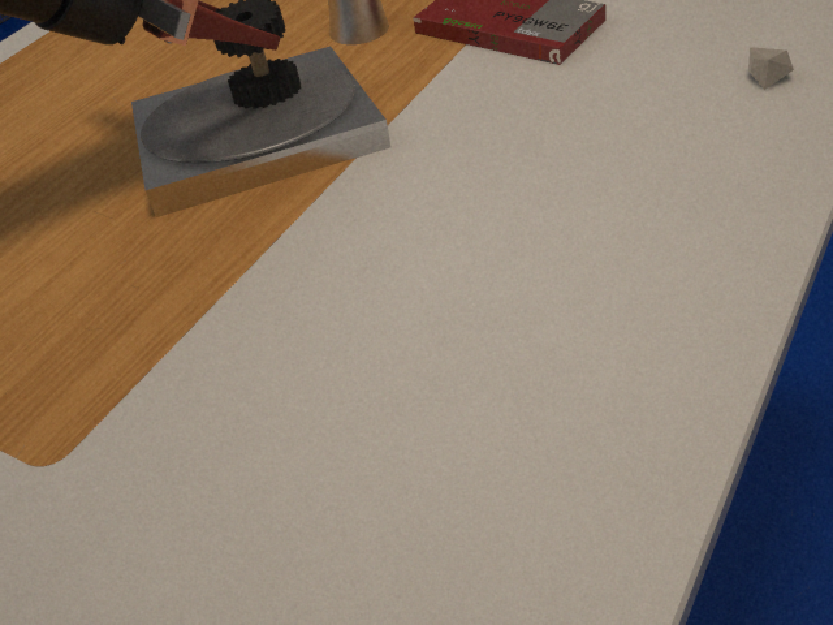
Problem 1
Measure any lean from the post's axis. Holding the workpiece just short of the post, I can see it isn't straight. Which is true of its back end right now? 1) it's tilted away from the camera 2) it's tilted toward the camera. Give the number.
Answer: 2

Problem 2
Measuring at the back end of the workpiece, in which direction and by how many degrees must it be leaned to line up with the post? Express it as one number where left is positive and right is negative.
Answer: -3°

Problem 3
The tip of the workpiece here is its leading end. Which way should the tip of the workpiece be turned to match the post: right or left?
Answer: Left

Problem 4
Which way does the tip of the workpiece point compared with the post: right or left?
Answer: Right
